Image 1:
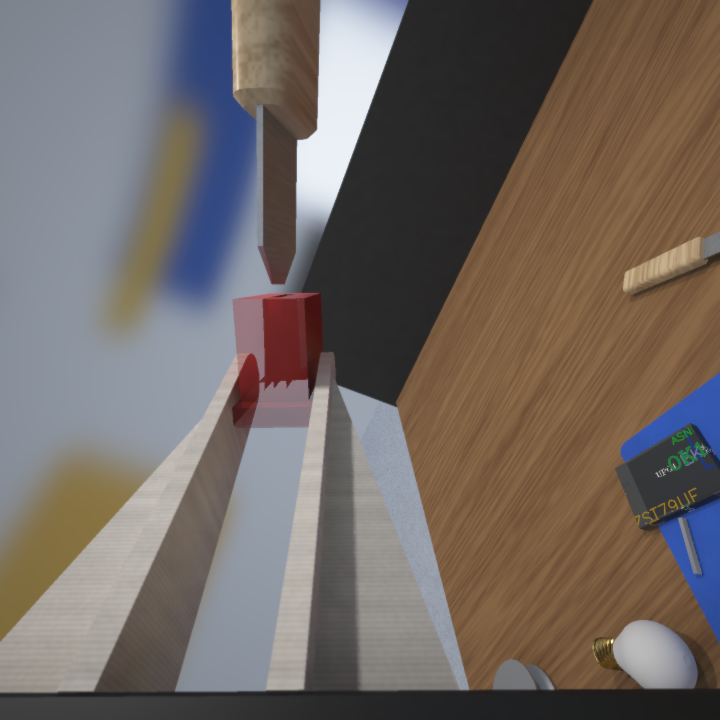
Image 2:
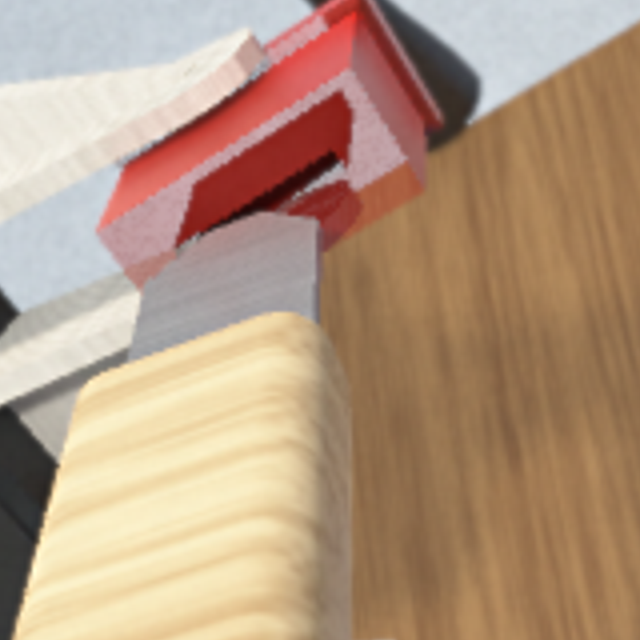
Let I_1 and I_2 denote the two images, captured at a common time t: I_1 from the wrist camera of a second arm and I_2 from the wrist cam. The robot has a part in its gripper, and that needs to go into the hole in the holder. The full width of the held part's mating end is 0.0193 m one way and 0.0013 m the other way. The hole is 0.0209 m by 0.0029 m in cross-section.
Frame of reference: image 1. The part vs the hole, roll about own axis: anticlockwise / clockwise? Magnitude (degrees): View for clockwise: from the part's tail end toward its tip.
Clockwise, 11 deg

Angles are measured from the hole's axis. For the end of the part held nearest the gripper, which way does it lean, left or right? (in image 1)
right

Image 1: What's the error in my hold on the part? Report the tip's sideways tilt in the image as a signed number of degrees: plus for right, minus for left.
-4°

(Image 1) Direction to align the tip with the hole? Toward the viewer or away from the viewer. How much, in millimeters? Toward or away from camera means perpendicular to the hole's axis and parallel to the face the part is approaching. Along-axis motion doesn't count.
Away, 1.7 mm

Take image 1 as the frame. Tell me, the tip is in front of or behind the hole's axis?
In front

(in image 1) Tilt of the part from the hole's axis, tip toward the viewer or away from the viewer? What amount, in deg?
Away, 1 deg
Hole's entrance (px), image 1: (284, 295)
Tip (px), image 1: (278, 284)
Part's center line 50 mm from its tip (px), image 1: (279, 47)
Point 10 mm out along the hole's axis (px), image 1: (281, 253)
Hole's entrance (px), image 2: (258, 212)
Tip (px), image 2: (236, 224)
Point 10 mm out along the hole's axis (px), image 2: (250, 248)
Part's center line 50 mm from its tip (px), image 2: (202, 486)
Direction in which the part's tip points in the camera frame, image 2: [-0.02, -0.65, 0.76]
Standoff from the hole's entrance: 2.8 mm
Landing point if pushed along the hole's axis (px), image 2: (239, 215)
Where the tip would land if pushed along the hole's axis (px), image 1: (278, 295)

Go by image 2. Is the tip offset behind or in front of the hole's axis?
Behind
